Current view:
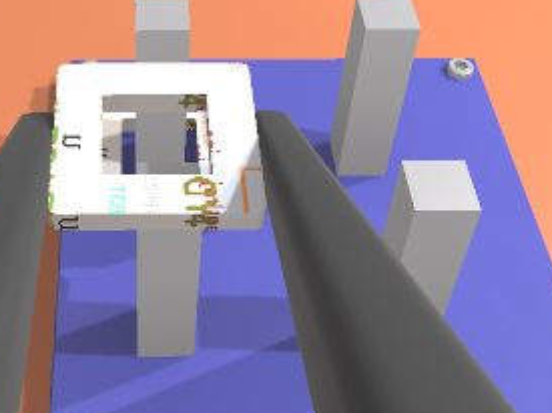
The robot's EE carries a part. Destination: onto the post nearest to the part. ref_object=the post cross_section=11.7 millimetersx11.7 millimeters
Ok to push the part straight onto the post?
Not yet. Move the part 2.7 mm to the right. Then slide it straight on.
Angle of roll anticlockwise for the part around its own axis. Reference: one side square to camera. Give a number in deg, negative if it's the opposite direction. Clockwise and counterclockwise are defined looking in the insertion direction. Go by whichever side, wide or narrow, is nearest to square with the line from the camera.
2
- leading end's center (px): (154, 150)
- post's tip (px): (169, 186)
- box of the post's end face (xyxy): [136, 162, 203, 212]
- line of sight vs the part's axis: 42°
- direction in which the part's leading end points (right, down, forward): [0.01, 0.74, 0.67]
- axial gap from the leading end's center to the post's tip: 7.8 mm
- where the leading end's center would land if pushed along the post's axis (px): (154, 179)
